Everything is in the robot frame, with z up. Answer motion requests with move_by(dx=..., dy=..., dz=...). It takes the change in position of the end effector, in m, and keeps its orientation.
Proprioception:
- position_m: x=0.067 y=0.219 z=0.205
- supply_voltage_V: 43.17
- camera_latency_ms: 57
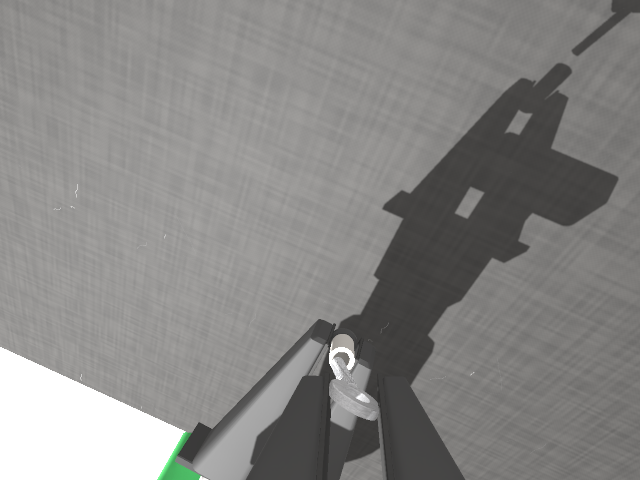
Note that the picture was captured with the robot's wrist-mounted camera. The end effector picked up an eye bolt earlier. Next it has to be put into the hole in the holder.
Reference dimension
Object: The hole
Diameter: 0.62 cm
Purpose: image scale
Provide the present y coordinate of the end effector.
0.219 m
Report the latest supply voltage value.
43.17 V
